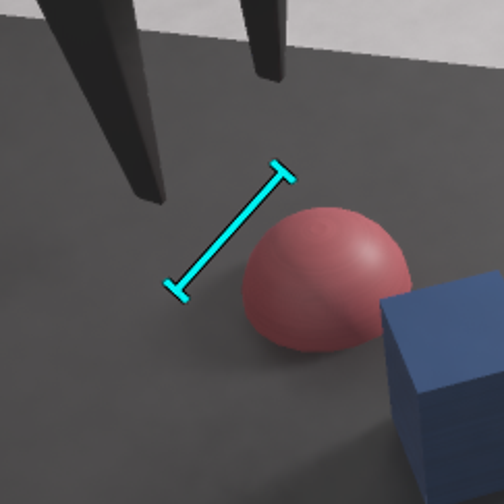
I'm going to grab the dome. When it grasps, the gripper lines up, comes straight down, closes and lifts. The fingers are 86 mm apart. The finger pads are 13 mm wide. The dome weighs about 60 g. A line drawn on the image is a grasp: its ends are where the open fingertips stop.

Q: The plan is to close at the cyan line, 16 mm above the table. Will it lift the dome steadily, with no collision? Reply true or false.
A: false
